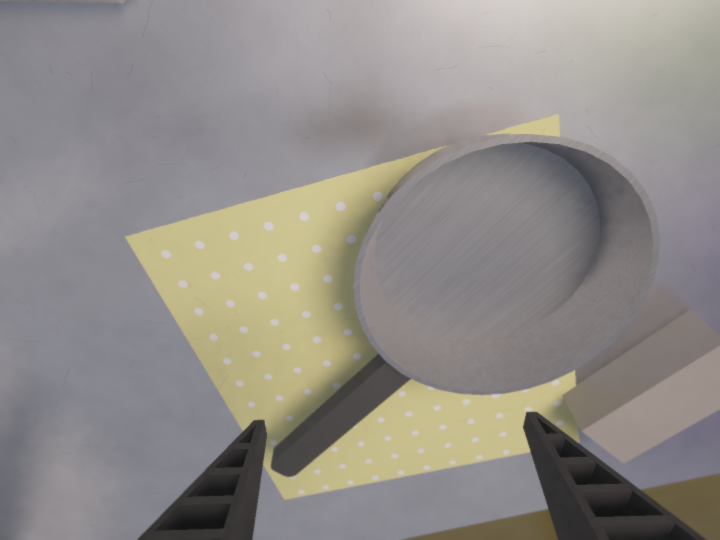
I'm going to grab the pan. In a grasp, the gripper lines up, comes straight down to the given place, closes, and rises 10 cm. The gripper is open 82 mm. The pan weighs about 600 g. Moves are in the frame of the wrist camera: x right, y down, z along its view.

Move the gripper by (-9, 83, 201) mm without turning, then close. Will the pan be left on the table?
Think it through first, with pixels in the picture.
Open fingertips: (308, 446) and (417, 443)
Their height above the table: 26 mm
Way in: a finger hits the pan at (306, 457).
Answer: Yes

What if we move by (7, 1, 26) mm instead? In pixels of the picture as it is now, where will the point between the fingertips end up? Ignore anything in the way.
(408, 402)

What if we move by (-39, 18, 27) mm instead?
(286, 447)

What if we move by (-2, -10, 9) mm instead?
(388, 383)
